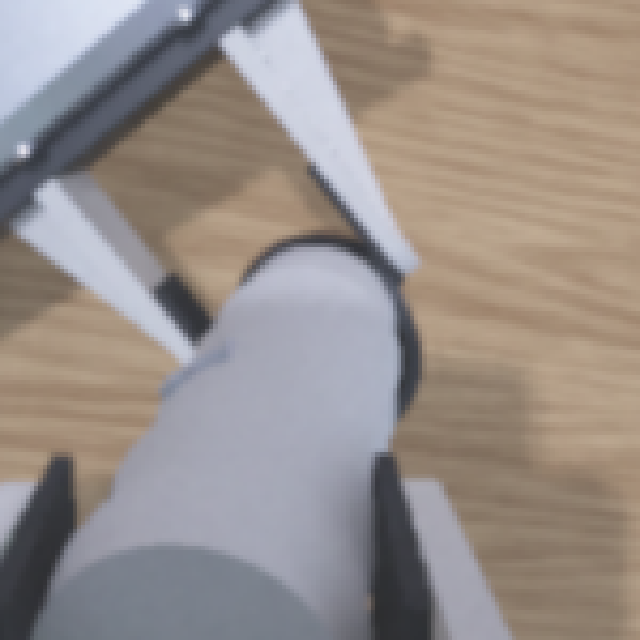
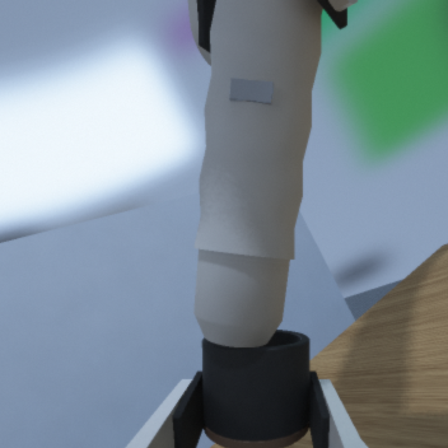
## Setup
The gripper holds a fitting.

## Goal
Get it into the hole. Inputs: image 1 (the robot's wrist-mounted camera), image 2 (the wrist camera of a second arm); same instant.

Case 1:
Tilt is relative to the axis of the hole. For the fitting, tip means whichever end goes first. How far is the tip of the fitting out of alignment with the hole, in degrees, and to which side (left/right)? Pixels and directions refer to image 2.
6 degrees, left

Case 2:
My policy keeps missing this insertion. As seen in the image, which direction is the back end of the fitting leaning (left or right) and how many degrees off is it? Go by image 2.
Right, 6 degrees

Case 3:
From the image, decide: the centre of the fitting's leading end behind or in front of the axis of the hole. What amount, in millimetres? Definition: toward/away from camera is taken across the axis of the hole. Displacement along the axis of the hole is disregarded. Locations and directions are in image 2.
in front, 7.3 mm

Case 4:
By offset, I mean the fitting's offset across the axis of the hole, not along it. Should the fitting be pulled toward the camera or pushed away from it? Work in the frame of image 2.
pushed

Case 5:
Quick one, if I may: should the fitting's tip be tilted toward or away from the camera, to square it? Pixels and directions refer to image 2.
Toward

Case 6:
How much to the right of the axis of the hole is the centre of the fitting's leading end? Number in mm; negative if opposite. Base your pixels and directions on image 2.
-5.7
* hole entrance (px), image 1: (324, 363)
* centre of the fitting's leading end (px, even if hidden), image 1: (319, 310)
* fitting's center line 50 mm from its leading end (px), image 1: (275, 438)
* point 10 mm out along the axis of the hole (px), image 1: (327, 384)
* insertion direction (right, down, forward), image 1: [0.02, -0.23, 0.97]
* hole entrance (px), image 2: (256, 337)
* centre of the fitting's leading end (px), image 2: (236, 337)
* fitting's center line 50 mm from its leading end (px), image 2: (256, 146)
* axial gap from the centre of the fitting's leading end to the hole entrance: 1.4 mm
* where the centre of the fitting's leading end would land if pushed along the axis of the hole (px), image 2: (236, 342)
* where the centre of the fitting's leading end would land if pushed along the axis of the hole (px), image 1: (319, 308)
